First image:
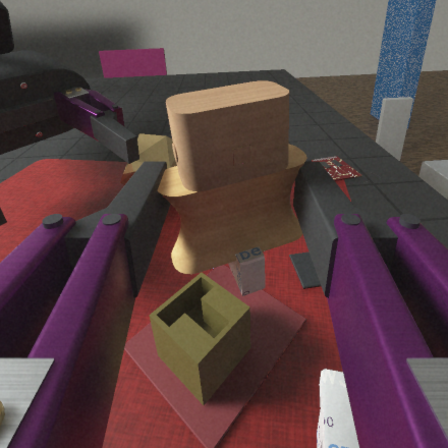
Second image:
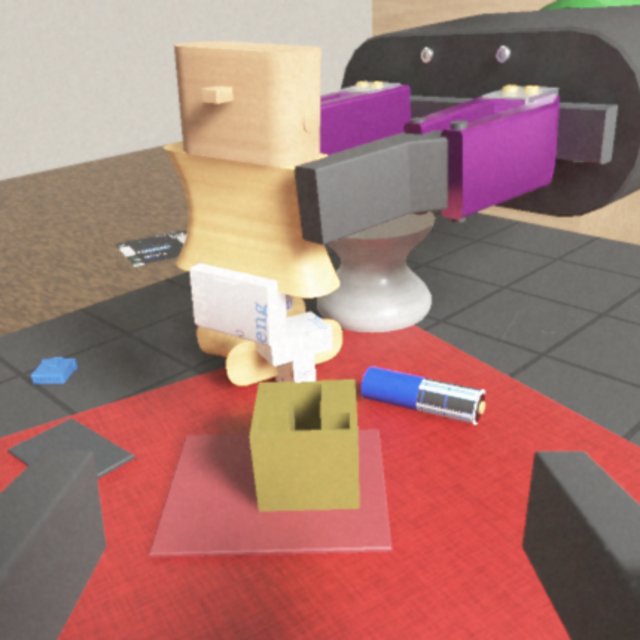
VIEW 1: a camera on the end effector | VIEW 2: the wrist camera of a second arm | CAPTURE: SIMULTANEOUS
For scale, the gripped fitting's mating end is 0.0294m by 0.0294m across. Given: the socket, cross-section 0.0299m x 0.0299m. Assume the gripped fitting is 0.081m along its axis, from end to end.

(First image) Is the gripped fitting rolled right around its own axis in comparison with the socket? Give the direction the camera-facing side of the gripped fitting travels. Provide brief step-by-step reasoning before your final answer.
Across its leading end, its midline runs from (212, 277) to (269, 258)
Matched to the socket, that would run from (220, 288) to (260, 249)
So it's rolled about 29° left
So: no

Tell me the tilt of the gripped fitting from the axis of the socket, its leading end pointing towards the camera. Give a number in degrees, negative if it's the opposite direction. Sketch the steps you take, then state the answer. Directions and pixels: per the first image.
Leading end at (241, 267)
50 mm back along its center line: (233, 174)
If it were straight, that would be at (238, 171)
The difference has a component of 2.9 px closer to the camera
At about 1.28 px/mm, that's 2.9 / 1.28 = 2.3 mm
Its upper end leans asin(2.3 / 50) = 3° that way, so its leading end points farther from the camera
So: -3

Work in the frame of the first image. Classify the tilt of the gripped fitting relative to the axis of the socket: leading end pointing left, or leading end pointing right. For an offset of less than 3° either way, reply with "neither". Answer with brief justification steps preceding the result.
Leading end at (241, 267)
50 mm back along its center line: (233, 174)
If it were straight, that would be at (238, 171)
The difference has a component of 5.3 px left
At about 2.6 px/mm, that's 5.3 / 2.6 = 2.0 mm
Its upper end leans asin(2.0 / 50) = 2° that way, so its leading end points right
So: neither
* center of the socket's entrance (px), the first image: (199, 311)
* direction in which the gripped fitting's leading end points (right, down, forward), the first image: [0.07, 0.88, 0.46]
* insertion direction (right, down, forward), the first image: [0.04, 0.91, 0.42]
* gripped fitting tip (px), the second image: (257, 320)
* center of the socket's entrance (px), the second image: (305, 406)
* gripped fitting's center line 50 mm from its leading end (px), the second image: (251, 165)
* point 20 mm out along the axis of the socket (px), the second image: (301, 353)
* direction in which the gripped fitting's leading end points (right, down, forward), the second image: [-0.01, 0.84, 0.55]
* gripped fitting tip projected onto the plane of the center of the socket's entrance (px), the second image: (264, 386)
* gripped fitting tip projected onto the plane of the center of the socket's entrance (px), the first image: (242, 306)
